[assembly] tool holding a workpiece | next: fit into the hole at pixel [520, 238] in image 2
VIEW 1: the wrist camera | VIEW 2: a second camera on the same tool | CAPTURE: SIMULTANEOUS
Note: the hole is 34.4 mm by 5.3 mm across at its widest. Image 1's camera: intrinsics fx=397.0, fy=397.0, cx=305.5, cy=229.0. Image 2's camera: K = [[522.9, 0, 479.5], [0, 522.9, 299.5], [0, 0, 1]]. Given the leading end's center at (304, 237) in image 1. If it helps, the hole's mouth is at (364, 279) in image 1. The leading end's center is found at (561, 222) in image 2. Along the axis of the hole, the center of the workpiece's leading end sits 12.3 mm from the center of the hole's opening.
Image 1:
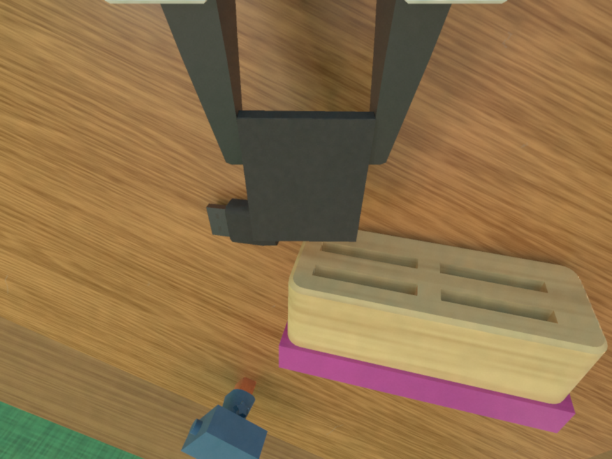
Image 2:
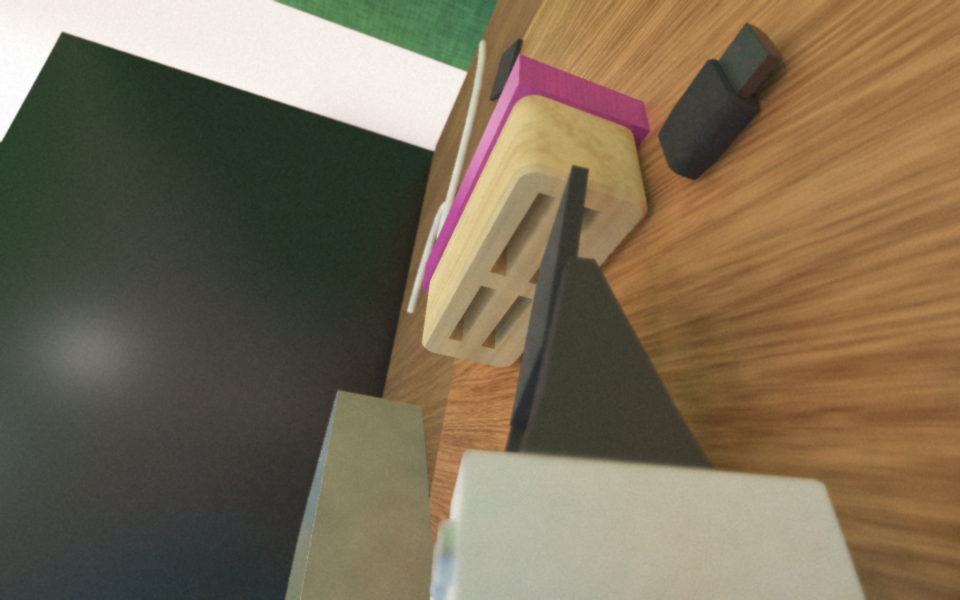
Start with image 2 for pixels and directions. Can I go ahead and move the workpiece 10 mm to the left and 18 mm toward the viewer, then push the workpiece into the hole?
No. That move goes the wrong way. Tilt the workpiece's rear end 8.8° to the right and 3.6° away from the viewer, pivoting on its leading end. Twist it 13.6° clockwise, as seen from its rear end. Shift the workpiece 10 mm to the left and 18 mm away from the viewer. Then push it straight in.
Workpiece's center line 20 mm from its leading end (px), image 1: (305, 191)
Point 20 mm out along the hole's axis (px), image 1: (373, 232)
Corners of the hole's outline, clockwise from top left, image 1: (315, 264), (417, 284), (417, 295), (311, 275)
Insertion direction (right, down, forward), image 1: [-0.04, 0.78, 0.63]
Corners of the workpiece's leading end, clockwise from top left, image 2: (572, 164), (589, 168), (553, 269), (539, 266)
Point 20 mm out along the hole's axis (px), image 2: (520, 297)
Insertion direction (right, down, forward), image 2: [0.05, -0.81, 0.58]
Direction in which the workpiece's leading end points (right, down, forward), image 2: [0.21, -0.77, 0.61]
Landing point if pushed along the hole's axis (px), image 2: (559, 186)
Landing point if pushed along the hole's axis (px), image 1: (303, 265)

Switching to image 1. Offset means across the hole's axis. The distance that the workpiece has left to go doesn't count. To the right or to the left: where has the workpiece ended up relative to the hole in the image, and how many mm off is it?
To the left, 21 mm

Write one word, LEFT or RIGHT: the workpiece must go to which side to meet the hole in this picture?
RIGHT

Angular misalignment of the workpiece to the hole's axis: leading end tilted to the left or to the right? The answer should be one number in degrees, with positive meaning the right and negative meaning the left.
0.2

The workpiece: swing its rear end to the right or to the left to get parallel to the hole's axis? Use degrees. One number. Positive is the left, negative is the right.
-0.2
